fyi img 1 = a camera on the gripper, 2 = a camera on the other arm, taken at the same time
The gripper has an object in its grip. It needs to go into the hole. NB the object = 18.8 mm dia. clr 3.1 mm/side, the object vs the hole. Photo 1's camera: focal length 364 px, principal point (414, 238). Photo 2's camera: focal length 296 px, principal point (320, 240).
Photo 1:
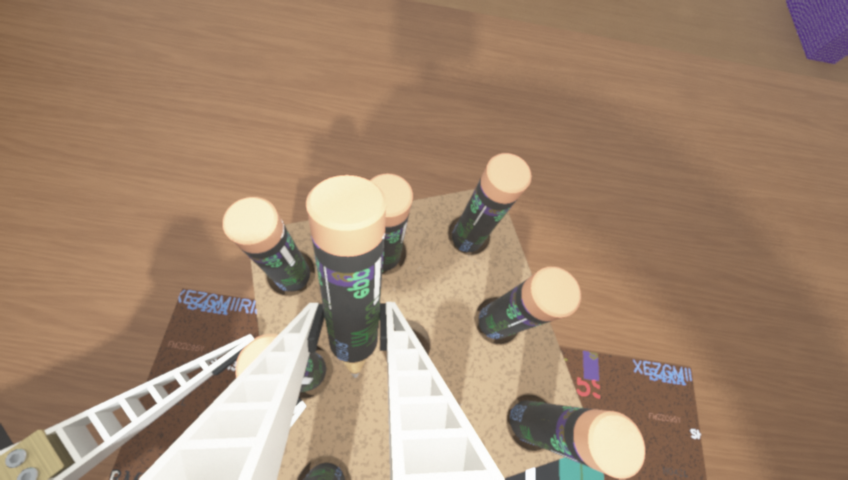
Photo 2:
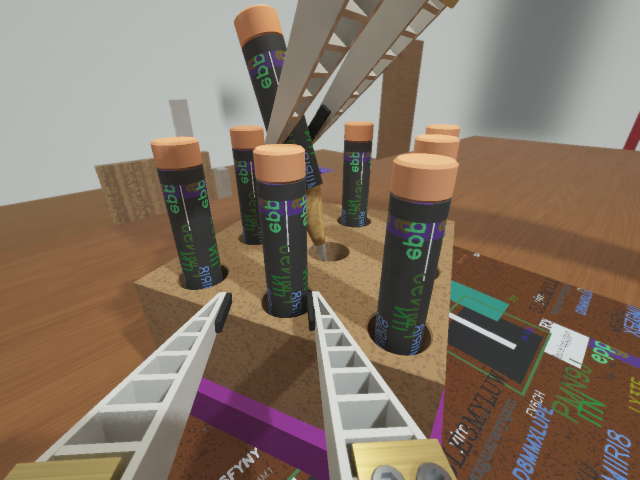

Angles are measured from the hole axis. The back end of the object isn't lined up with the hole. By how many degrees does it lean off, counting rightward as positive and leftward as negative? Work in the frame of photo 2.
-16°

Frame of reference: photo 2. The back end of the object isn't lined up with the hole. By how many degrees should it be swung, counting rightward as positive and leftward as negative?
+16°

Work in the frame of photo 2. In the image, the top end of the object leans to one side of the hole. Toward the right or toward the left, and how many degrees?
Toward the left, 16°

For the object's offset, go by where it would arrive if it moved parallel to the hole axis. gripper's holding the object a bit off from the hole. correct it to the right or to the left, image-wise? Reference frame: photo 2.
to the right

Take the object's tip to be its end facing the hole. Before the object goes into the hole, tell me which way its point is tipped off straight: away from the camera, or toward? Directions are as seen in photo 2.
Toward

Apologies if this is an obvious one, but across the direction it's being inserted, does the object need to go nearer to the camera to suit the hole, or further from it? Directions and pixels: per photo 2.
further

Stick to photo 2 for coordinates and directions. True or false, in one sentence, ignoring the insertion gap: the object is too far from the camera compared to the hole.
False, it is not too far from the camera.
